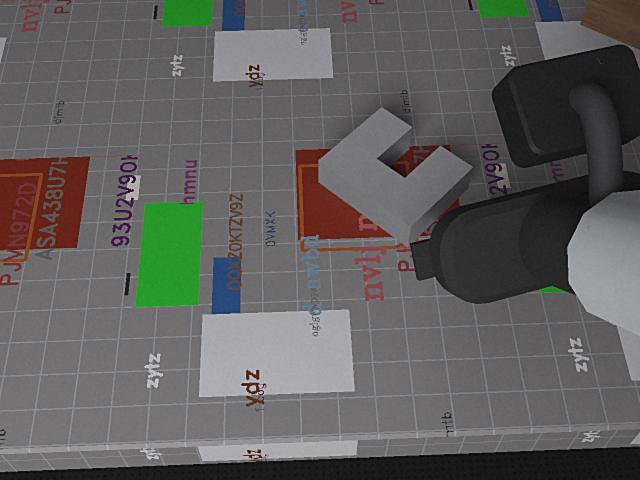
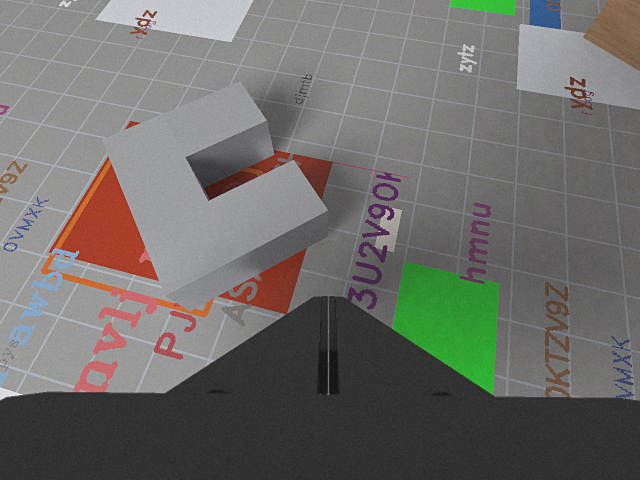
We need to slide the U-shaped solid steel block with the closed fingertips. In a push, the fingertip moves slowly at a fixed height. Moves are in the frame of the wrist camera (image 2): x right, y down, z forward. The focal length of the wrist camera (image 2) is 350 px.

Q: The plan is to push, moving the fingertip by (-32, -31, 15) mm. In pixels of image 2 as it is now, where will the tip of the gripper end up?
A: (238, 219)

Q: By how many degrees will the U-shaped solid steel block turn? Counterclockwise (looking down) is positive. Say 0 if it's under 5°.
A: 0
